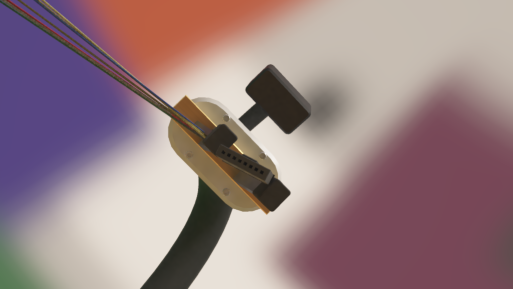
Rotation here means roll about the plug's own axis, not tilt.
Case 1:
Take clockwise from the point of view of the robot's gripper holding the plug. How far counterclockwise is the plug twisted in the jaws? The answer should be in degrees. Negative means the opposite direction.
-18
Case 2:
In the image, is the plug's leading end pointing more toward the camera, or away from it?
toward
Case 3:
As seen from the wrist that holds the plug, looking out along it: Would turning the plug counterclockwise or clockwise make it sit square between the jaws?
counterclockwise
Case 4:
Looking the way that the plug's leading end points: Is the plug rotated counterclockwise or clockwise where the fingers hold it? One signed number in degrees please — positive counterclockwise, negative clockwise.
-18
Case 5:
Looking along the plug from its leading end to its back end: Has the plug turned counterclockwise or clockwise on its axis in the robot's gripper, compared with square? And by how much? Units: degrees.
18° counterclockwise
